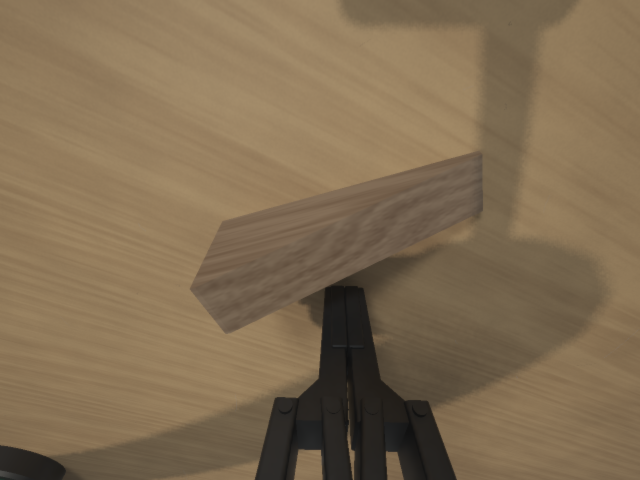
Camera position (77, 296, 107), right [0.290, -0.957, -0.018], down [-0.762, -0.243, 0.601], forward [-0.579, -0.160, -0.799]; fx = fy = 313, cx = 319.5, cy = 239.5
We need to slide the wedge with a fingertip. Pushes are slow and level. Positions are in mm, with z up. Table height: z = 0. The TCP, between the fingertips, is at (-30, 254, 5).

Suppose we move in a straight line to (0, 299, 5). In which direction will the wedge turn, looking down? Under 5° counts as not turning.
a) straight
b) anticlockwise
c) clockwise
c

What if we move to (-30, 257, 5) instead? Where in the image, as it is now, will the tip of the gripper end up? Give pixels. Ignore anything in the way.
(338, 303)

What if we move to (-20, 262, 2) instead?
(333, 282)

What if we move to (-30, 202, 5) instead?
(441, 326)

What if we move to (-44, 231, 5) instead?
(376, 330)

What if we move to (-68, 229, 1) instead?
(362, 350)

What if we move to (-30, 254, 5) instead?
(343, 304)
